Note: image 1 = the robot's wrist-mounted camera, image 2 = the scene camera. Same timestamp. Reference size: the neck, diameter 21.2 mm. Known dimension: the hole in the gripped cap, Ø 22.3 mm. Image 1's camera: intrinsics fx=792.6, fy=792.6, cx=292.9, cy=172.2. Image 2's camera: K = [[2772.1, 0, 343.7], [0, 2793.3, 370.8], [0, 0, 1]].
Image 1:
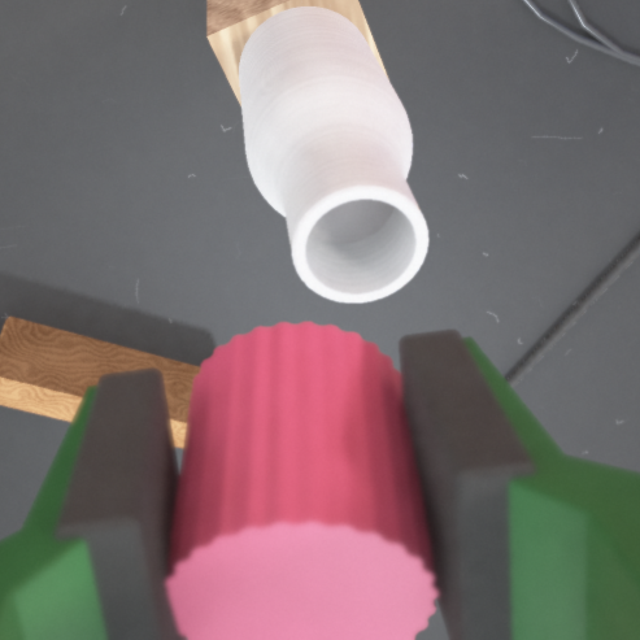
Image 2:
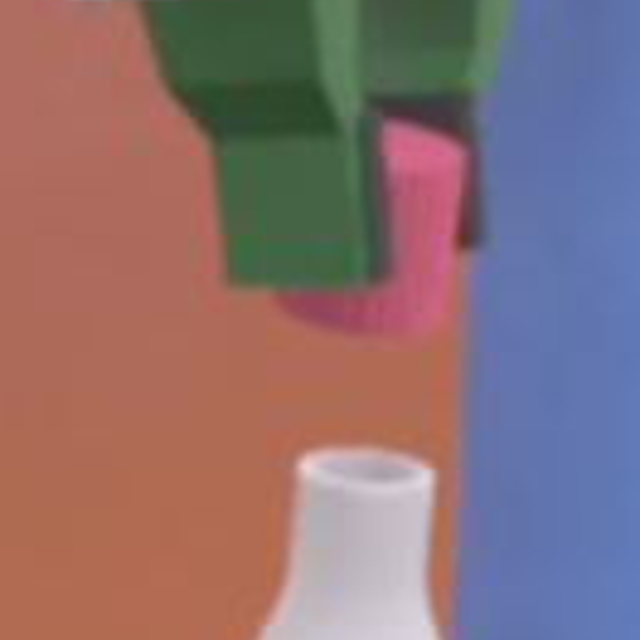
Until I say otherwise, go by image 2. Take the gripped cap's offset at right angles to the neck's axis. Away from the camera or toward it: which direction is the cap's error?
Toward the camera.

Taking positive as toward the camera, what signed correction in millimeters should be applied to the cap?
-12.5 mm

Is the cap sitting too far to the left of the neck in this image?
Yes

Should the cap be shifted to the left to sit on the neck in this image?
No

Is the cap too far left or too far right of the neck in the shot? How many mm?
Left, 3.3 mm

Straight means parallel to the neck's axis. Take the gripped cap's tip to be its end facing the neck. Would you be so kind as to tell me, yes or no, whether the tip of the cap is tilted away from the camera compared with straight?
Yes

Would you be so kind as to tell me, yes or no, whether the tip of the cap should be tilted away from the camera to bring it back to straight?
No

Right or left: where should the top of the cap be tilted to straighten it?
left

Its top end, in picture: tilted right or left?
right

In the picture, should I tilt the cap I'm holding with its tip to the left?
No
